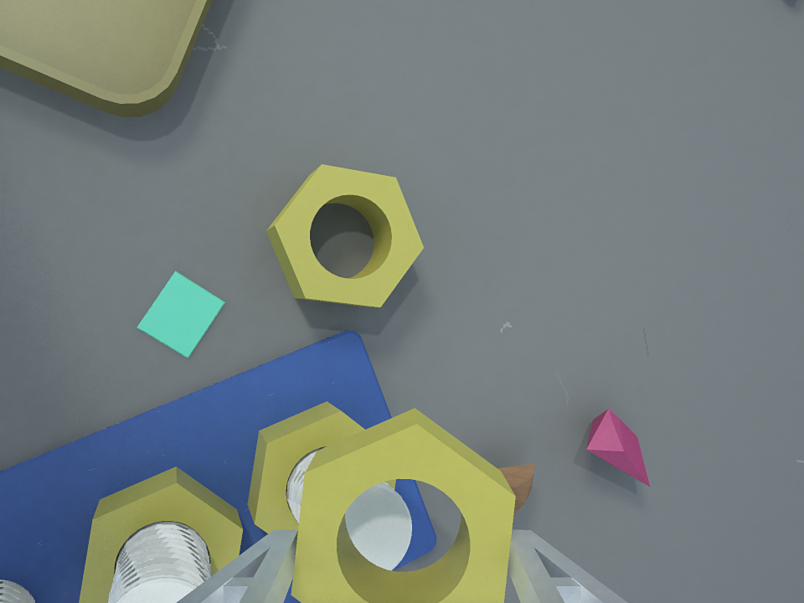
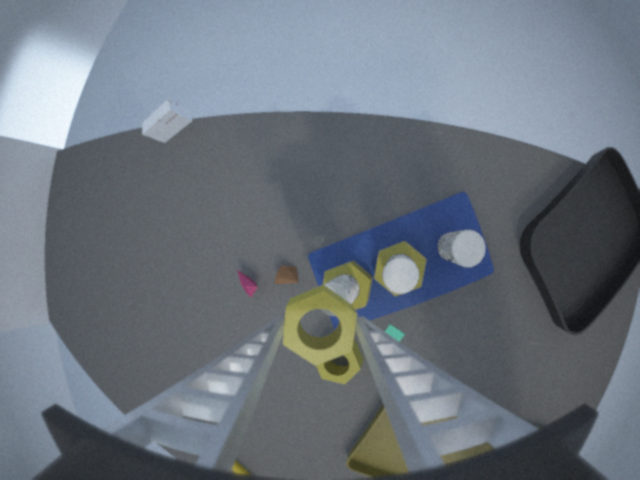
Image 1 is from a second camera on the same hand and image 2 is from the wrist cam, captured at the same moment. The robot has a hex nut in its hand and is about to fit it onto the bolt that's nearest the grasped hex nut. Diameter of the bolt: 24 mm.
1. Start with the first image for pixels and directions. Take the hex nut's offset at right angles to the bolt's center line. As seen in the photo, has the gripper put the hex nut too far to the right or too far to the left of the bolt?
It has put it too far to the right.
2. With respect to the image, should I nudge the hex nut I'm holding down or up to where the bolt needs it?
down
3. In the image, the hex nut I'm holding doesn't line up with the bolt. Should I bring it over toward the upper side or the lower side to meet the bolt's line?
lower
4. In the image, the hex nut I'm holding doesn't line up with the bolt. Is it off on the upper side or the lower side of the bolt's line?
upper
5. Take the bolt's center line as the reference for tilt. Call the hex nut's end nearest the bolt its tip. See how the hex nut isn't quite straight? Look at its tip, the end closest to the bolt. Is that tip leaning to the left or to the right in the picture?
Right
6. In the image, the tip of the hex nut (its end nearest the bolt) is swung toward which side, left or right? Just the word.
right
